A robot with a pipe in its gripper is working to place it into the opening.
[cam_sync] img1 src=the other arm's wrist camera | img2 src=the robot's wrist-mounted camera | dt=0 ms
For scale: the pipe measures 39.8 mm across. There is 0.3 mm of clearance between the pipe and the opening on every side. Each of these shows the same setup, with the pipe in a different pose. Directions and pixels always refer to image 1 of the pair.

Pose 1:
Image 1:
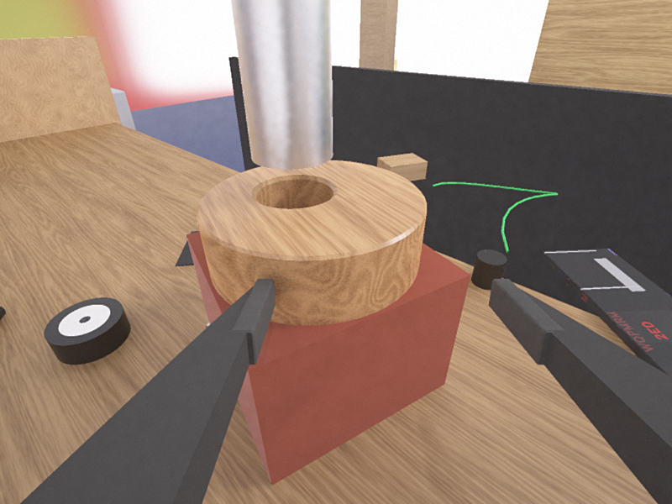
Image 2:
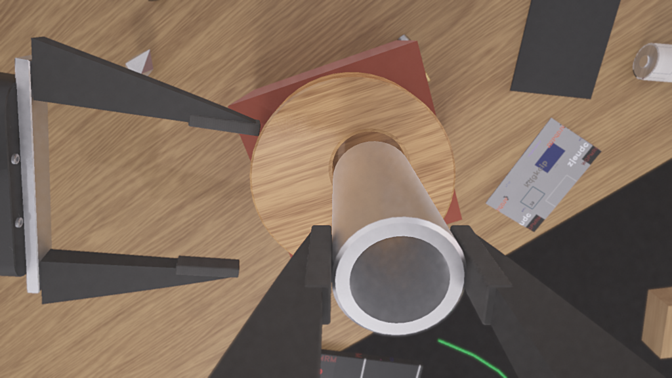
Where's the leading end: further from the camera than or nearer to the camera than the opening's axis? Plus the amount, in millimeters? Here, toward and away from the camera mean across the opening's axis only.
Further, 0.2 mm
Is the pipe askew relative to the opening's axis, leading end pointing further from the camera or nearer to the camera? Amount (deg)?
0°
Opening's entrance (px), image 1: [294, 190]
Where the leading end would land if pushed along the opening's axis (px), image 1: [295, 189]
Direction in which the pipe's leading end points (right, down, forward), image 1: [0.01, 0.85, 0.53]
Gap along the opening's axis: 18.2 mm

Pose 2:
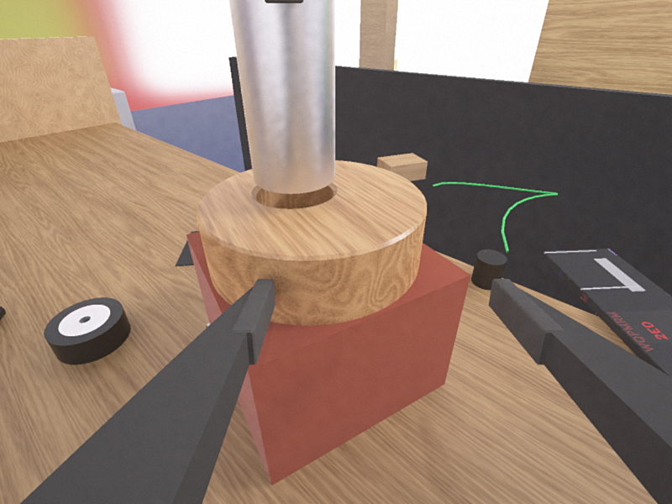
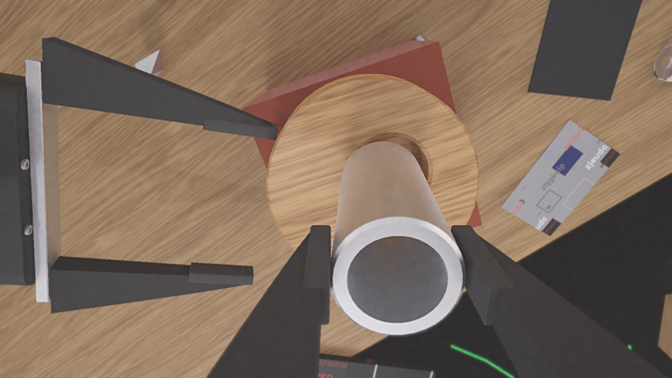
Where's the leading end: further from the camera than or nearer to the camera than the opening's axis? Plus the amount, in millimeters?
Nearer, 5.8 mm
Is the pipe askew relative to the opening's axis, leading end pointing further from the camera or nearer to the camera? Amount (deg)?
Further, 3°
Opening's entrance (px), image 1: [294, 190]
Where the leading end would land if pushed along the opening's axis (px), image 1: [296, 194]
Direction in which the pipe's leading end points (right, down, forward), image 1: [0.00, 0.82, 0.58]
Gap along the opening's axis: 10.2 mm
